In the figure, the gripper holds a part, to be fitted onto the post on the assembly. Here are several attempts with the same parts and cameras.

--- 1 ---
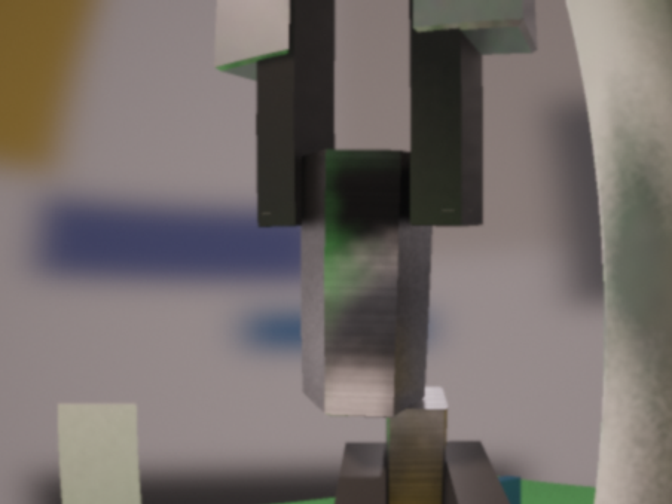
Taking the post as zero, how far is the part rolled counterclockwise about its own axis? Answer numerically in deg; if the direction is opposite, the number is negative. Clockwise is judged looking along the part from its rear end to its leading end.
-2

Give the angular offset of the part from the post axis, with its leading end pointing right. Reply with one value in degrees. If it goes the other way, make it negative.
-2

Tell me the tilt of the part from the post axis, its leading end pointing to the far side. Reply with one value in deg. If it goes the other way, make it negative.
0

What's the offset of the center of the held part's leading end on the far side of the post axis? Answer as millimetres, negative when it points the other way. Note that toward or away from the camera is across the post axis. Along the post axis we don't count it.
0
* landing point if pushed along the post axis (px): [363, 398]
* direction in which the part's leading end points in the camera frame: [-0.03, 0.96, 0.28]

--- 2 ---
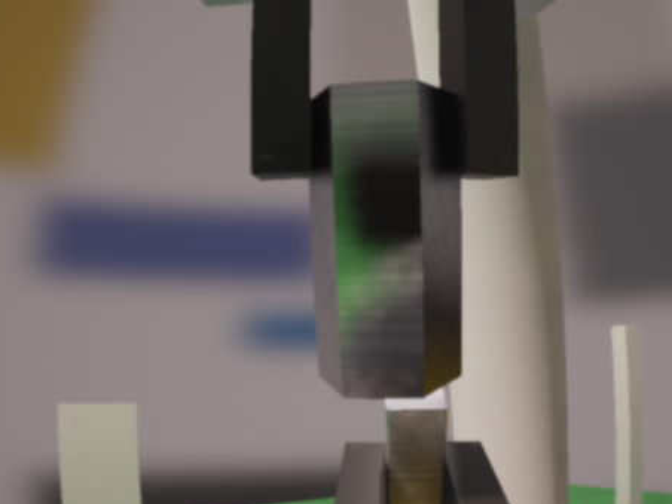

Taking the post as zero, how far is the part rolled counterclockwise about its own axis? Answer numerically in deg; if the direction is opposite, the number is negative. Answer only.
-6

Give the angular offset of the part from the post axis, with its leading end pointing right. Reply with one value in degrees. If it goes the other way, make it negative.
+1

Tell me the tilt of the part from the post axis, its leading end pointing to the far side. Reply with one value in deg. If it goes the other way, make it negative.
-1

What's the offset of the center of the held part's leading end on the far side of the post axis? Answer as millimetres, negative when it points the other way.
-15
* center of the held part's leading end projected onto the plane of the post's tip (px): [389, 425]
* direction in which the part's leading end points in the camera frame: [0.03, 0.96, 0.27]

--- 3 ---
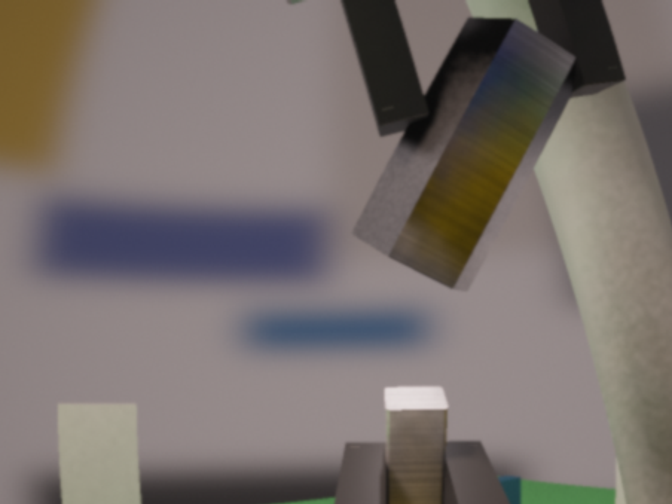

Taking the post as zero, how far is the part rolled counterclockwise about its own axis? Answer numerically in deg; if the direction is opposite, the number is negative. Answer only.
+7

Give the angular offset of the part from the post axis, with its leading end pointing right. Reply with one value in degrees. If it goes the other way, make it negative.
-27

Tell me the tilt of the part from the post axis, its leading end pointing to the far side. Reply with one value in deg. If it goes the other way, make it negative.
-2

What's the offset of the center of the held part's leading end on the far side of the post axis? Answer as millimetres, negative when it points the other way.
-2
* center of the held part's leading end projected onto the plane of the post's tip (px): [409, 401]
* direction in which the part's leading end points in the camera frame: [-0.46, 0.86, 0.24]

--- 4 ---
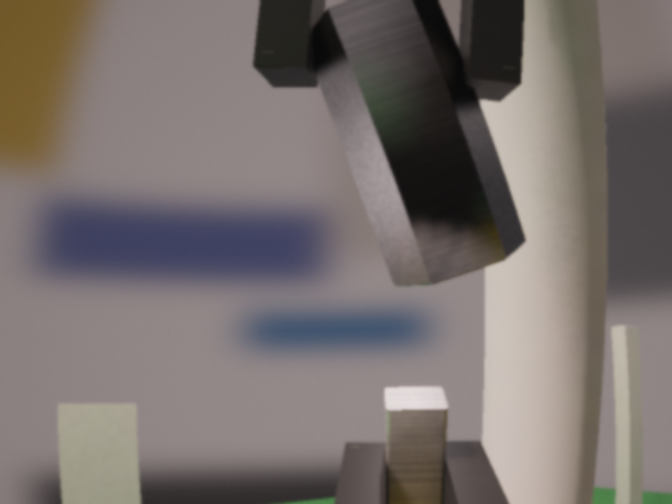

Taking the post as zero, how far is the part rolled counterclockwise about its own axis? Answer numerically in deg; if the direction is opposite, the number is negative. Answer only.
-2

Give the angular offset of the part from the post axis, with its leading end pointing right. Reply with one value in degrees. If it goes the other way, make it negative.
+19

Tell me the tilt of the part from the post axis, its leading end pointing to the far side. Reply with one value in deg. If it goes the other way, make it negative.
+2

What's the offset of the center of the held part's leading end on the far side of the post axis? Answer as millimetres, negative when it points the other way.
-8
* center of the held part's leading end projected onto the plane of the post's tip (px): [456, 413]
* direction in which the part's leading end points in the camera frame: [0.34, 0.90, 0.27]
